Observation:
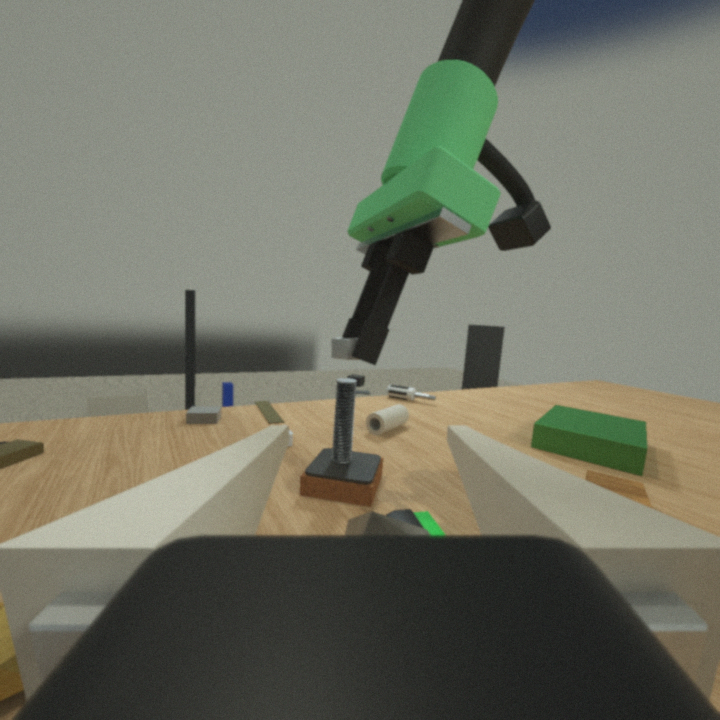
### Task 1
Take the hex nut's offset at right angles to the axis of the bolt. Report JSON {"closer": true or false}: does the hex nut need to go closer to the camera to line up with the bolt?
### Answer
{"closer": false}
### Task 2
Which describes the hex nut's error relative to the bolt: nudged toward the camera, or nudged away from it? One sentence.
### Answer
It's nudged toward the camera.
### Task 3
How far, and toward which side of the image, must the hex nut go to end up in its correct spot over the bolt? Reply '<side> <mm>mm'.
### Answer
left 3mm
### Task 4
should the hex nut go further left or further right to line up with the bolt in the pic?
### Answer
further left
